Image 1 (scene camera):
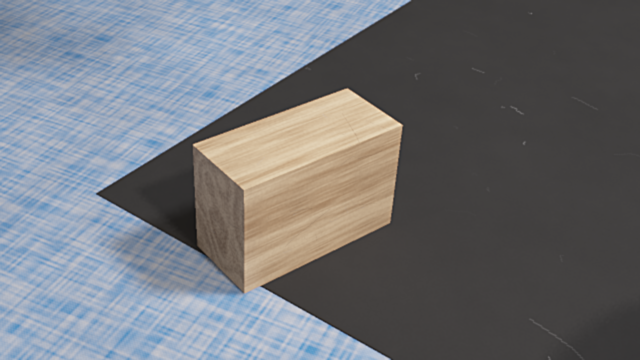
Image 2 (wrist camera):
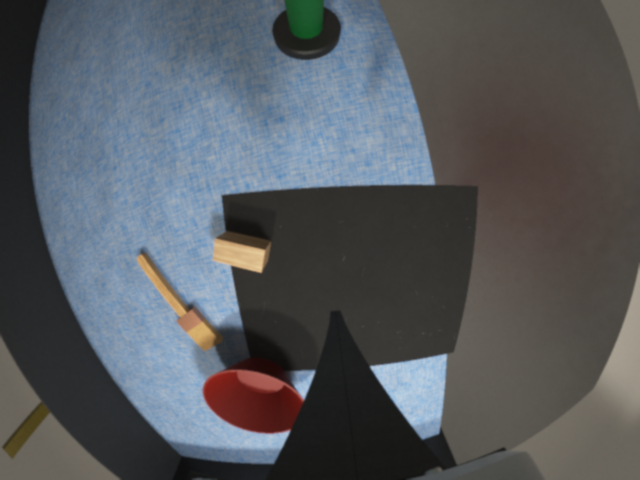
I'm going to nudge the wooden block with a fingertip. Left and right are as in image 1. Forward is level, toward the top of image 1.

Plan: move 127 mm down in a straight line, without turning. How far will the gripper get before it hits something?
All the way
